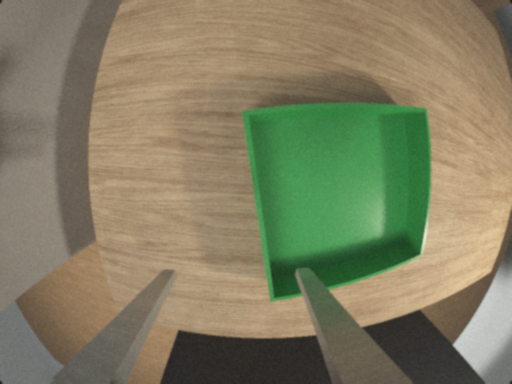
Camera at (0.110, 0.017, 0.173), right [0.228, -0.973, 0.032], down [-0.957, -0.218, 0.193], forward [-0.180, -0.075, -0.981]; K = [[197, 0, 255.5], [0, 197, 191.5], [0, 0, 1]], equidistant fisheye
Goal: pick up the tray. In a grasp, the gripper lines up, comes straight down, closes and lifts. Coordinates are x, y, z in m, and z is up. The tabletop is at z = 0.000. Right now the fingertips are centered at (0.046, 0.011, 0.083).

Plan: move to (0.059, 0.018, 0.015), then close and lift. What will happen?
It's held firmly, and lifts cleanly.
